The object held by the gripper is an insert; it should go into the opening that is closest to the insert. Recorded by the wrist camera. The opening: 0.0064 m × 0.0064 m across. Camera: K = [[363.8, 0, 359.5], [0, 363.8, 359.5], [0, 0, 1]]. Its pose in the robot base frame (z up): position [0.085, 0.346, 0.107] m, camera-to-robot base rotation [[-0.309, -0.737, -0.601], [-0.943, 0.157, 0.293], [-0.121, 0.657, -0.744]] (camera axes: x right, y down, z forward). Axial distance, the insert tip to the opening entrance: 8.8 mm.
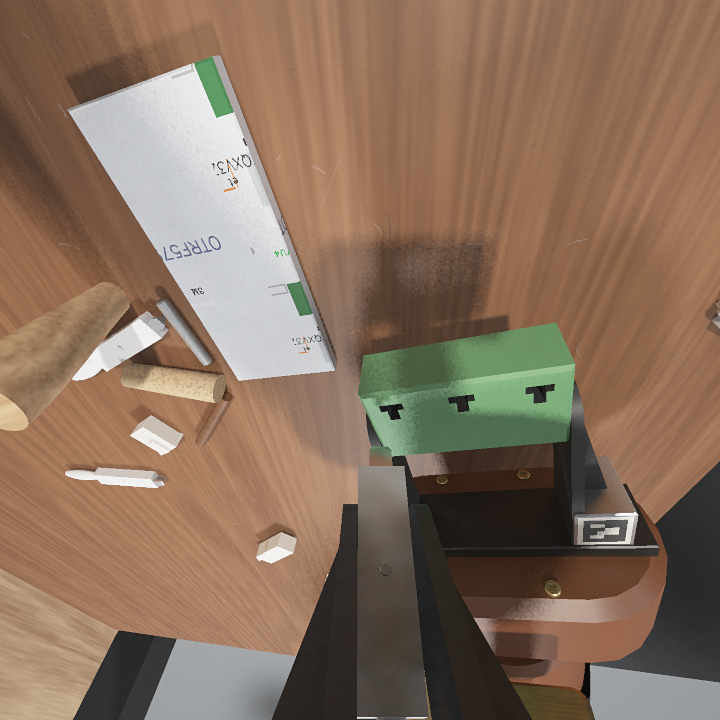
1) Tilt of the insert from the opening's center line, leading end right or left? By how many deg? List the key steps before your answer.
Leading end at (379, 450)
30 mm back along its center line: (385, 578)
If it were straight, that would be at (369, 577)
The difference has a component of 15.5 px right
At about 4.91 px/mm, that's 15.5 / 4.91 = 3.2 mm
Its back end leans asin(3.2 / 30) = 6° that way, so its leading end points left
So: 6° left

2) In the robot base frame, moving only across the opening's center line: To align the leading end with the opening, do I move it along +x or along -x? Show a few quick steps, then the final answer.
Move right ≈ 2.9 mm, along [-0.30, -0.95, -0.01]
Move to the far side ≈ -5.5 mm, along [-0.95, 0.30, -0.03]
x: 2.9 × -0.3 + -5.5 × -0.95 = 4.4 mm
So: +x

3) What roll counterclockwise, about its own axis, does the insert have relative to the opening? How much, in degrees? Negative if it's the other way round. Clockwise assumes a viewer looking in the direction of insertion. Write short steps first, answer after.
Across its leading end, its midline runs from (371, 450) to (387, 450)
Matched to the opening, that would run from (372, 452) to (387, 449)
So it's rolled about 19° clockwise
So: -19

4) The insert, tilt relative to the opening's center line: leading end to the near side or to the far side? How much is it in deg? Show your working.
Leading end at (379, 450)
30 mm back along its center line: (385, 578)
If it were straight, that would be at (369, 577)
The difference has a component of 0.2 px to the far side
At about 1.55 px/mm, that's 0.2 / 1.55 = 0.1 mm
Its back end leans asin(0.1 / 30) = 0° that way
So: 0°

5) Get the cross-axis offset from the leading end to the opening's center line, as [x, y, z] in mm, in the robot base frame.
[4.3, -4.4, 0.1]

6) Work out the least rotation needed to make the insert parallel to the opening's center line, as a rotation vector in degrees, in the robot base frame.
[-6, 2, 0]

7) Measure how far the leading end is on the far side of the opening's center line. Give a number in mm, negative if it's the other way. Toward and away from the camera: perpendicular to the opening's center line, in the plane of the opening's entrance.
5.5

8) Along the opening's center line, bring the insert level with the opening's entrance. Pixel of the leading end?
(381, 423)

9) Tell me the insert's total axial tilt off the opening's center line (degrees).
6
